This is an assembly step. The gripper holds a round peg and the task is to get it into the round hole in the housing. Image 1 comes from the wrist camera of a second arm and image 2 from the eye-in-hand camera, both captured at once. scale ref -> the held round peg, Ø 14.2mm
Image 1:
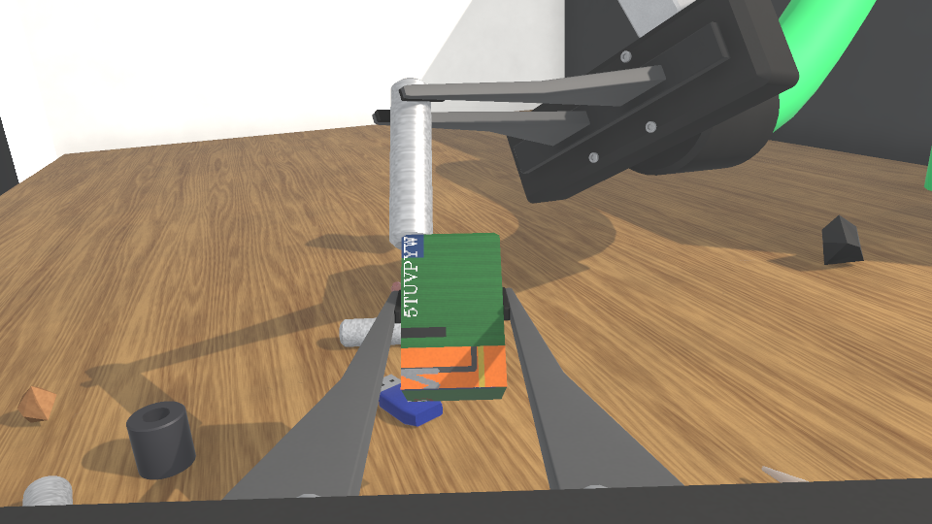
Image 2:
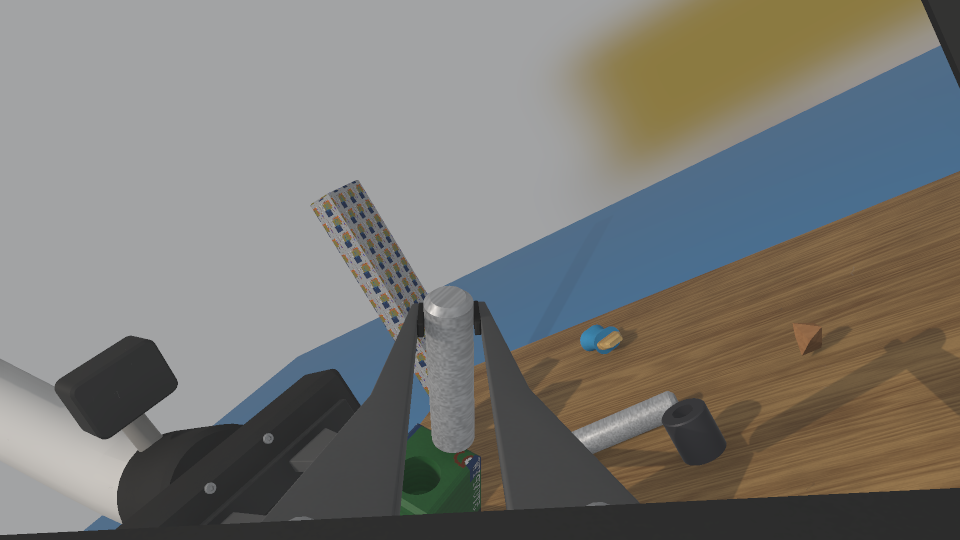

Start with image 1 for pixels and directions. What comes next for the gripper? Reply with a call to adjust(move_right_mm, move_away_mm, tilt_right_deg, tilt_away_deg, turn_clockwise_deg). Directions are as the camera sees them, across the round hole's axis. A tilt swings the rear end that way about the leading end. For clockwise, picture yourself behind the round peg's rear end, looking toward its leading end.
adjust(16.4, -2.8, 0, 0, 0)
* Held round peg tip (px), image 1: (411, 245)
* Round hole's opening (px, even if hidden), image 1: (462, 248)
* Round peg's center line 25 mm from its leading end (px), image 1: (410, 176)
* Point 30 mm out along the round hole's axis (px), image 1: (459, 164)
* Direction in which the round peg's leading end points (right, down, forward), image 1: [0.03, 0.94, -0.33]
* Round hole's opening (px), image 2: (417, 475)
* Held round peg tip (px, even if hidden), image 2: (453, 439)
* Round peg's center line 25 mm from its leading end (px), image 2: (451, 386)
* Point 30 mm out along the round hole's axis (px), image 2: (412, 410)
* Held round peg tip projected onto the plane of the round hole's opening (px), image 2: (453, 444)
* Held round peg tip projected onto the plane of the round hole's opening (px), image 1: (411, 252)
